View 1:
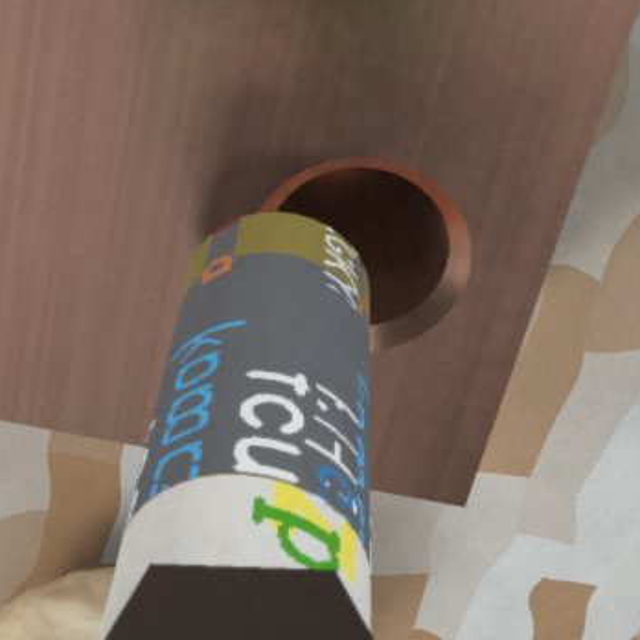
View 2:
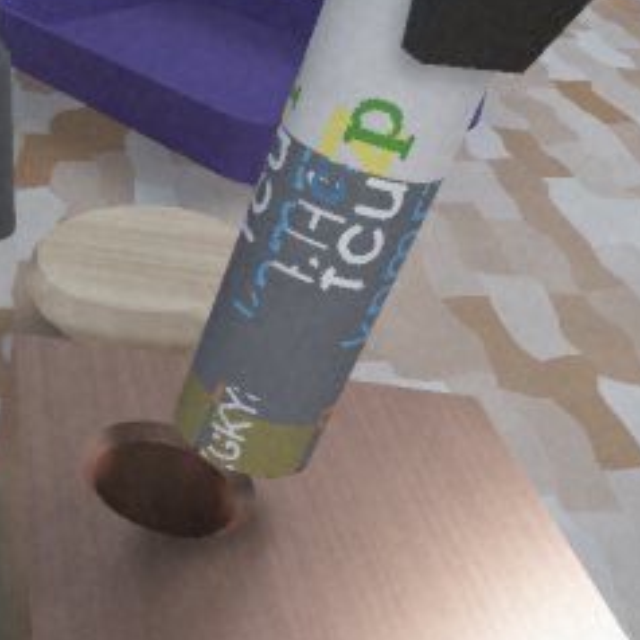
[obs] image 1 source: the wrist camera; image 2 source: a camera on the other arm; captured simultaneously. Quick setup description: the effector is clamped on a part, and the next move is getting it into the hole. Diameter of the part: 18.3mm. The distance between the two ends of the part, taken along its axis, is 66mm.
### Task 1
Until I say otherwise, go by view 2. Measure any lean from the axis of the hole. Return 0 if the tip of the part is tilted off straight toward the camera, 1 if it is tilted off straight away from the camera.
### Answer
0
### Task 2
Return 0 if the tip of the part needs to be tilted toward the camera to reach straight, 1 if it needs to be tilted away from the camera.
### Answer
1
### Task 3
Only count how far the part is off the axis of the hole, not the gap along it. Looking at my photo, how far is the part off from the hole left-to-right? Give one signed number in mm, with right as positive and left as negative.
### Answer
+6.9 mm
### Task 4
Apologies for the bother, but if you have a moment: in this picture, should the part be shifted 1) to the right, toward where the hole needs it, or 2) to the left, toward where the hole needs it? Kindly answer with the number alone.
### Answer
2
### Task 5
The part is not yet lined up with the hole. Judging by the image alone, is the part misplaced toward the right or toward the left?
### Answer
Toward the right
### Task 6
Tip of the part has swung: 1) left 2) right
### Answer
1
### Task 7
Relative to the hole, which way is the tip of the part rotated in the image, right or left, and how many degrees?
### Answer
Left, 2 degrees
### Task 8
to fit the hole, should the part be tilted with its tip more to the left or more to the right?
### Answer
right
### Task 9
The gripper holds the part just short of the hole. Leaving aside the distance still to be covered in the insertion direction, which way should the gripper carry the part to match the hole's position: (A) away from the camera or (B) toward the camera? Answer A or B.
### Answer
B
